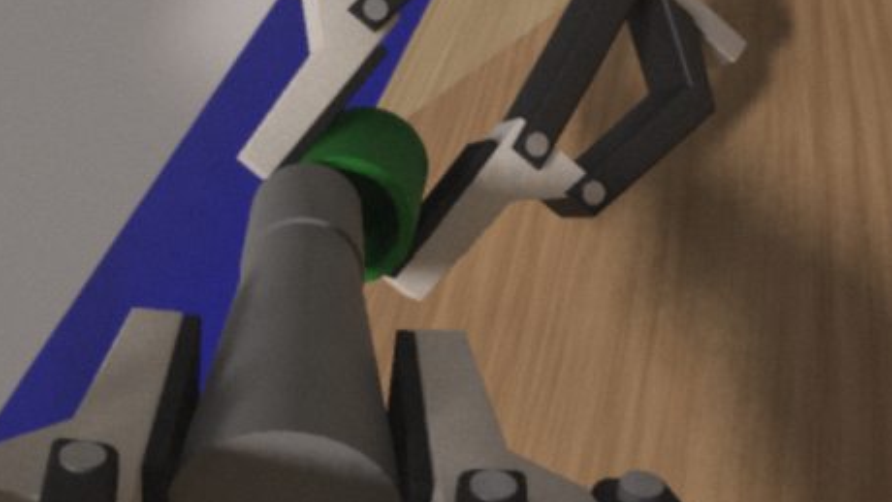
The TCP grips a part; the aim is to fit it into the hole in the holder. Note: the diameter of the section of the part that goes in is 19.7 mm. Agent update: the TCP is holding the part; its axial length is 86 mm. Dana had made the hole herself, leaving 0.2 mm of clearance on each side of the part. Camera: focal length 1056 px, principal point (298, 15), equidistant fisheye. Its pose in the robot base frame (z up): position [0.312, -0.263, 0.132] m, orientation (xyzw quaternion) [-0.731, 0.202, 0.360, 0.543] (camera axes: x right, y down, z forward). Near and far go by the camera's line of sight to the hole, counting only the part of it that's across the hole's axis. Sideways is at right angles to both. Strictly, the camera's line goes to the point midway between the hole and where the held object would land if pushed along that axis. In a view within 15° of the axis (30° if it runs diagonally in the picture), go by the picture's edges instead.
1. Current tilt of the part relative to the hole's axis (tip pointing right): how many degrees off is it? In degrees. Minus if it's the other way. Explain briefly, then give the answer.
Tip at (306, 212)
50 mm back along its center line: (296, 356)
If it were straight, that would be at (235, 357)
The difference has a component of 55.4 px right
At about 7.33 px/mm, that's 55.4 / 7.33 = 7.6 mm
Its tail end leans asin(7.6 / 50) = 9° that way, so its tip points left
=> -9

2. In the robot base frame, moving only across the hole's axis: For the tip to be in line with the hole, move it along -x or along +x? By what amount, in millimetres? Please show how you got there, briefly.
Move right ≈ 6.9 mm, along [0.37, -0.13, -0.92]
Move to the far side ≈ 0.3 mm, along [-0.93, -0.05, -0.36]
x: 6.9 × 0.37 + 0.3 × -0.93 = 2.3 mm
=> 2.3 mm +x

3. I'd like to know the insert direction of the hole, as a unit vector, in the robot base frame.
[0.00, 0.99, -0.14]

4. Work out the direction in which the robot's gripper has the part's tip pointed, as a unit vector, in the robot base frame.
[-0.13, 0.99, -0.03]

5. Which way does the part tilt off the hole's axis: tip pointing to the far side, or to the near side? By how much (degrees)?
4° to the far side

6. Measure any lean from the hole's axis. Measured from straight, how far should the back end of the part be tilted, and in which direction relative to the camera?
4°, away from the camera

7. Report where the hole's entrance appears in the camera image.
(343, 223)

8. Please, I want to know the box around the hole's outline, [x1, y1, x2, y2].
[289, 172, 399, 272]

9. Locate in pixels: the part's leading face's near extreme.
(325, 166)

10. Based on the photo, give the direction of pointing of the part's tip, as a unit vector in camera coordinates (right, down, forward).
[0.04, -0.22, 0.97]

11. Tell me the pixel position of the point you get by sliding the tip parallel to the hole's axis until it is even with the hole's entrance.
(309, 207)
